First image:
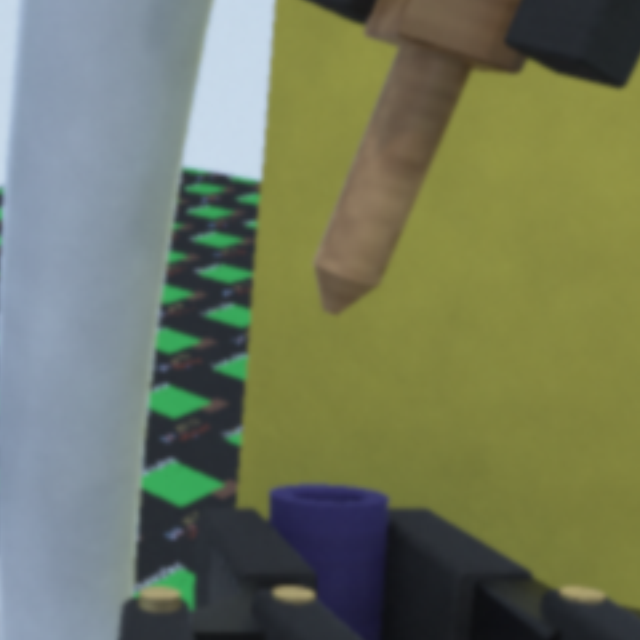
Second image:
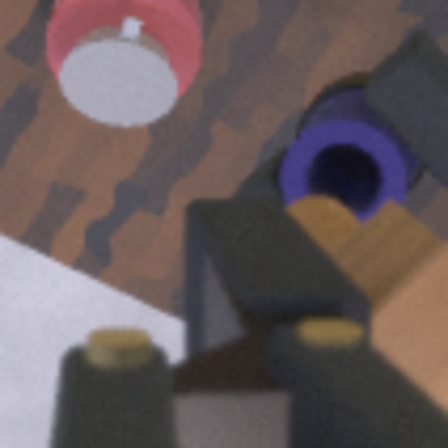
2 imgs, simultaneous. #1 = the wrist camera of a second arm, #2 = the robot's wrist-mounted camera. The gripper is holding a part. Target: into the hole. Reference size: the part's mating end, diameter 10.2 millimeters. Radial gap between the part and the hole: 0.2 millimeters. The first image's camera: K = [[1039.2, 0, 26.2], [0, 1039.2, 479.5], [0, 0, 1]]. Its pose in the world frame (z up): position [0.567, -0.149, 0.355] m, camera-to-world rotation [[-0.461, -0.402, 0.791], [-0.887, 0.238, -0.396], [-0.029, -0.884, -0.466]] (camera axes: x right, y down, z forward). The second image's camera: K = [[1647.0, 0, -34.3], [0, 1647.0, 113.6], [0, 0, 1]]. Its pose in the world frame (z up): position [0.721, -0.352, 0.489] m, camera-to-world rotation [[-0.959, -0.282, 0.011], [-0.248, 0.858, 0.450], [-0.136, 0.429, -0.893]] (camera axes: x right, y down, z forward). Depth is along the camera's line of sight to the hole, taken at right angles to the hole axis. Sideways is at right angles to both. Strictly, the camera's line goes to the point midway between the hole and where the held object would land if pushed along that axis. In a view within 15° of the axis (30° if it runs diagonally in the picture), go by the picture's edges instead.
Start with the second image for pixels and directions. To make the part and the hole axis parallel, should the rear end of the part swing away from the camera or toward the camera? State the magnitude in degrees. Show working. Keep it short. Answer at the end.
Leading end at [303, 224]
50 mm back along its center line: [420, 348]
If it were straight, that would be at [228, 354]
The difference has a component of 86.7 px toward the camera
At about 9.62 px/mm, that's 86.7 / 9.62 = 9.0 mm
Its rear end leans asin(9.0 / 50) = 10° that way, so its leading end points away from the camera
Final answer: 10° away
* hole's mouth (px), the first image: [328, 494]
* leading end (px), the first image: [330, 312]
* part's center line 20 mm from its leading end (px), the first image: [385, 179]
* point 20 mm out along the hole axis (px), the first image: [335, 362]
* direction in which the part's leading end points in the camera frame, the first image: [-0.28, 0.88, 0.39]
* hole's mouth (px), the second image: [343, 180]
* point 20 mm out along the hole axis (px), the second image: [324, 216]
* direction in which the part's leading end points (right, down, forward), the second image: [-0.02, -0.17, 0.98]
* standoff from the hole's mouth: 27.4 mm
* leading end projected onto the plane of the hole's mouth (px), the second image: [331, 174]
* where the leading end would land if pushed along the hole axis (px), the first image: [321, 492]
